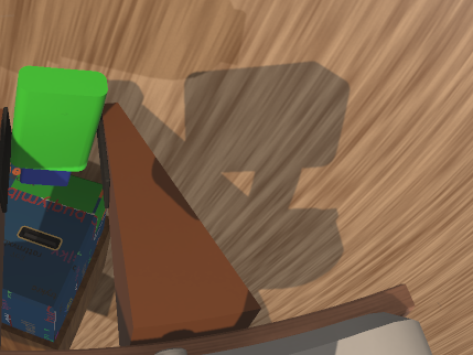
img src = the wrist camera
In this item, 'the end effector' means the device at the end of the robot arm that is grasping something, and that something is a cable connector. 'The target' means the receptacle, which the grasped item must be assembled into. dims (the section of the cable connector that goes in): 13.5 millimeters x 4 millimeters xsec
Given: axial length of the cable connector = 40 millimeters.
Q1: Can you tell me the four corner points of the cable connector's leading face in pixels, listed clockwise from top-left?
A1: (20, 172), (67, 175), (67, 186), (19, 183)

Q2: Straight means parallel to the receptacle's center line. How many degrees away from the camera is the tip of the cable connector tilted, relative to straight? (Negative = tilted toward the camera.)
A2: 3°

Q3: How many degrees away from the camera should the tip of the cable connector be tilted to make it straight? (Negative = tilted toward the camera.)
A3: -3°

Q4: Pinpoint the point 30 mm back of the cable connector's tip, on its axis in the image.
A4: (57, 109)

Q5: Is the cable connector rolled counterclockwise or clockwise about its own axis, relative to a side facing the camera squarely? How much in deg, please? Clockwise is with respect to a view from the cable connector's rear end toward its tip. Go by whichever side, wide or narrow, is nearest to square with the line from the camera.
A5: Counterclockwise, 9 deg

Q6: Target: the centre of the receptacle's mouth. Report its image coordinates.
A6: (39, 238)

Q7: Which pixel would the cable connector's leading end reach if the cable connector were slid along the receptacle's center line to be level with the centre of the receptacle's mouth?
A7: (44, 234)

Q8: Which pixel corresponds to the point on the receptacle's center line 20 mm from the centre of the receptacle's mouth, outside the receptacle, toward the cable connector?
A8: (38, 205)

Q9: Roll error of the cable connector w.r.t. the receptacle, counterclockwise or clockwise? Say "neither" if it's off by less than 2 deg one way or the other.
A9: Counterclockwise

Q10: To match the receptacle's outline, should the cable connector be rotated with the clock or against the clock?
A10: with

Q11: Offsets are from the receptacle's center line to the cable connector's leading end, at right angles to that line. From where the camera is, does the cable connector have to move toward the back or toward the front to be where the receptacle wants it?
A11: front

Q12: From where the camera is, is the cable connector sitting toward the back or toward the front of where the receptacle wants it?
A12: back

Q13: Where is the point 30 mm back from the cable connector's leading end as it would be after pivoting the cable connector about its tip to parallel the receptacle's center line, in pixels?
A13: (43, 104)

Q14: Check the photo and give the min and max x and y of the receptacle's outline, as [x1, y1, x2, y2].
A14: [18, 227, 60, 249]

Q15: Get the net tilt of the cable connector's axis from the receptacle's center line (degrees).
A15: 7 deg
